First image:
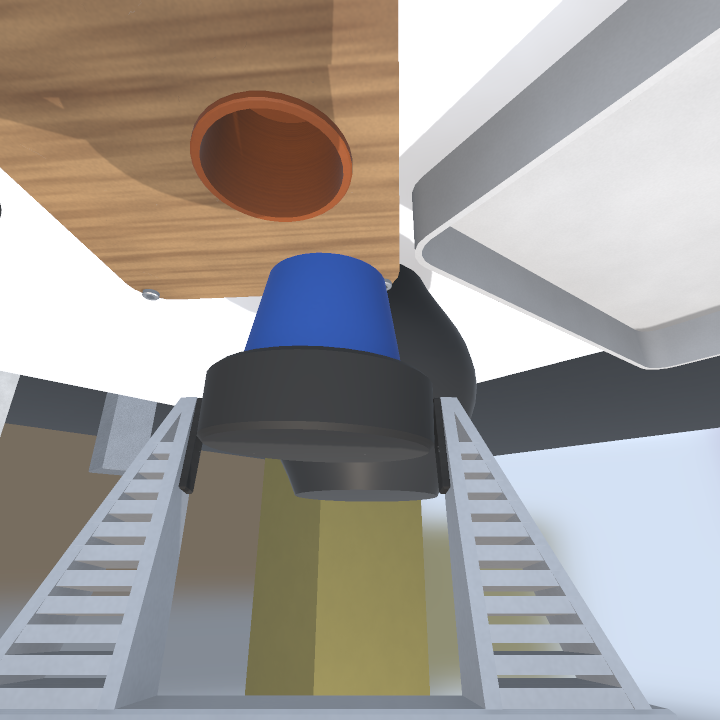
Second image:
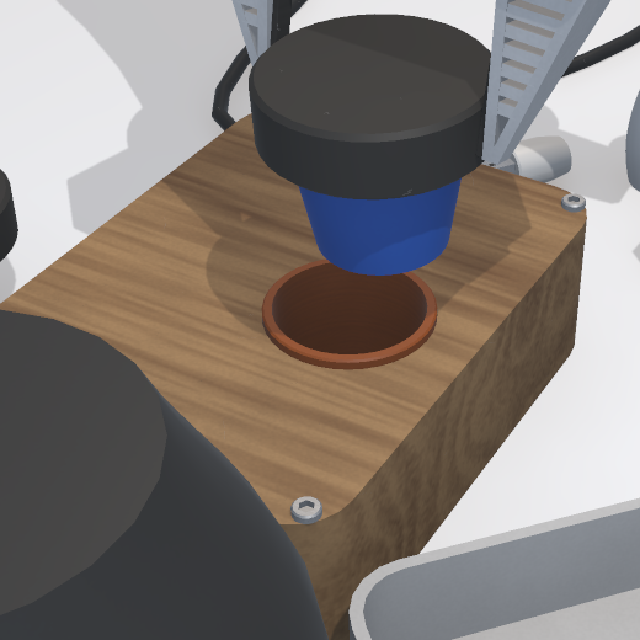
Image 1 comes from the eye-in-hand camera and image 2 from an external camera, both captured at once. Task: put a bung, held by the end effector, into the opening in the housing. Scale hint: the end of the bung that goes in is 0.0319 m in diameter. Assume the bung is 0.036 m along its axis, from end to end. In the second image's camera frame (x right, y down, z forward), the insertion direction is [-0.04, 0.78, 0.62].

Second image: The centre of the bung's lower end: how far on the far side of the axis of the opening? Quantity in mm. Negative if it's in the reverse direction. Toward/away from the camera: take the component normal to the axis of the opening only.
-13
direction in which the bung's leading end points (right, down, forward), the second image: [0.01, 0.77, 0.64]
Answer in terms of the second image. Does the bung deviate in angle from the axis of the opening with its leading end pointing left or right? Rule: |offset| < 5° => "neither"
neither
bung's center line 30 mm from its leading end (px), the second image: (375,99)
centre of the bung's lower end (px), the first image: (327,285)
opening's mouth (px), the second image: (349,306)
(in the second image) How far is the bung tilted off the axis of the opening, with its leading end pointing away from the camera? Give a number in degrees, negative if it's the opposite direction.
1.0
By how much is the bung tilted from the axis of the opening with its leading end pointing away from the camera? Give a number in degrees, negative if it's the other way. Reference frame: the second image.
1.0
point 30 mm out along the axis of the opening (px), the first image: (261,282)
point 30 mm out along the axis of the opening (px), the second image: (347,184)
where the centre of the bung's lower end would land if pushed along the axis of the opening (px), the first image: (331,191)
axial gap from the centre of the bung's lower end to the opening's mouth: 27 mm
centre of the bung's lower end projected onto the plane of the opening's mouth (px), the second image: (383,343)
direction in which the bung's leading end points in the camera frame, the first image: [0.03, -0.94, 0.35]
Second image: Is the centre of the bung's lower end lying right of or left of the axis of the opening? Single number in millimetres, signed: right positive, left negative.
7
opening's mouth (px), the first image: (273,171)
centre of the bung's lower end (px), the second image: (383,235)
